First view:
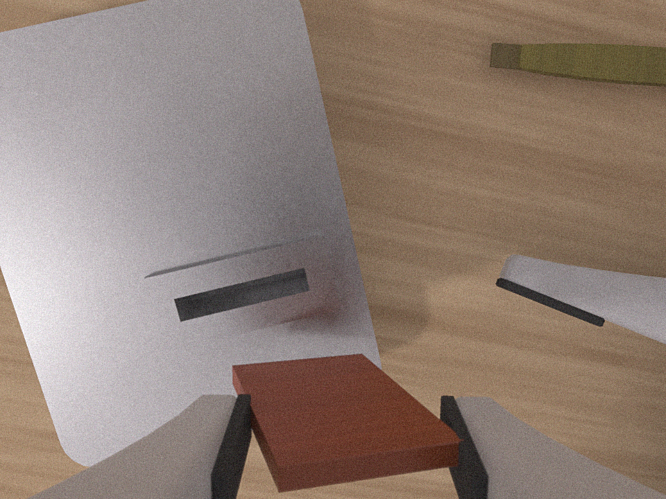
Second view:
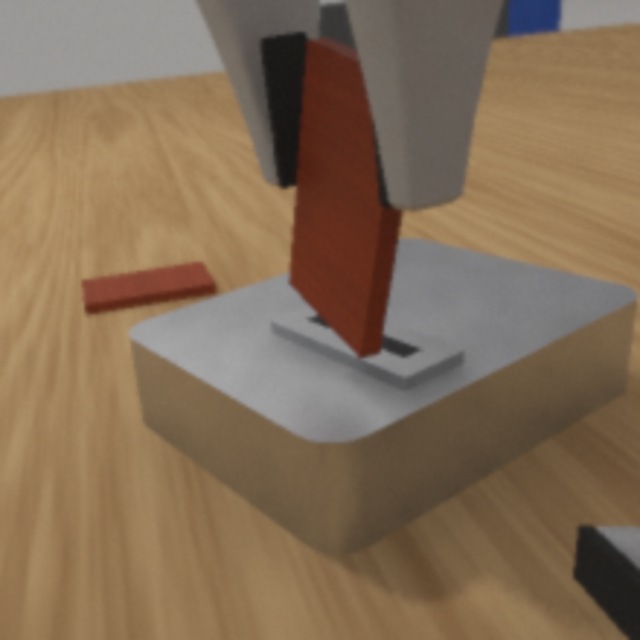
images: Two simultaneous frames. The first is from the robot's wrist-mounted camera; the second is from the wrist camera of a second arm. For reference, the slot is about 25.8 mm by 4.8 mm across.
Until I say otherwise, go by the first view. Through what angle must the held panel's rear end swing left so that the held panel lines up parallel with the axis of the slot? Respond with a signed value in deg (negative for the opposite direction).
+11.5

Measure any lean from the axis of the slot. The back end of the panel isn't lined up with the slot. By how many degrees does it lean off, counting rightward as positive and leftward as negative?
+11.5°

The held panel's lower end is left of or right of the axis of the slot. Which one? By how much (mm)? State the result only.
11.0 mm right

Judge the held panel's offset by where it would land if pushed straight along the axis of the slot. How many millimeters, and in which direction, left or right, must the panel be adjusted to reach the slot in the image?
11.0 mm, left

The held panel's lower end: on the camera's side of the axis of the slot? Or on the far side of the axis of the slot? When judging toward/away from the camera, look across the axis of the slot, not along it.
far side

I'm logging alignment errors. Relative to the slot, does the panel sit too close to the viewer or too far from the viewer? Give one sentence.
It sits too far from the viewer.

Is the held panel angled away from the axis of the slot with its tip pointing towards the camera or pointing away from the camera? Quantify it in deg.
3.4 deg away

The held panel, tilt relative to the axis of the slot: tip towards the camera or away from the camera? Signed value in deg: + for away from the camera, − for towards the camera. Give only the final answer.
+3.4

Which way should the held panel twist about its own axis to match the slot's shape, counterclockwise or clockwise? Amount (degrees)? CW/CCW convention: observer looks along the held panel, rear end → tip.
13.1 deg counterclockwise

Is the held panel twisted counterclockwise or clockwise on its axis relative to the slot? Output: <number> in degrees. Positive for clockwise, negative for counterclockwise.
+13.1
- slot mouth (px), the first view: (242, 294)
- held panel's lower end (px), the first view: (298, 367)
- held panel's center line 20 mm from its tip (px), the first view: (329, 406)
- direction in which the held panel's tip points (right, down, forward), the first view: [-0.29, -0.13, 0.95]
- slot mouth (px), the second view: (360, 333)
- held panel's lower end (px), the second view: (330, 317)
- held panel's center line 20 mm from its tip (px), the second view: (344, 202)
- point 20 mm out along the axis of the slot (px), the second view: (357, 228)
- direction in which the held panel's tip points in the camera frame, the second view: [-0.03, 0.83, 0.56]
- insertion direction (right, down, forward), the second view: [0.10, 0.91, 0.41]
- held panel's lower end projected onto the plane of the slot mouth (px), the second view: (333, 370)
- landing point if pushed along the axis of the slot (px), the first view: (297, 350)

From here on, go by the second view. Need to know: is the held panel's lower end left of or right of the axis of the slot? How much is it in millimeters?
5.0 mm left
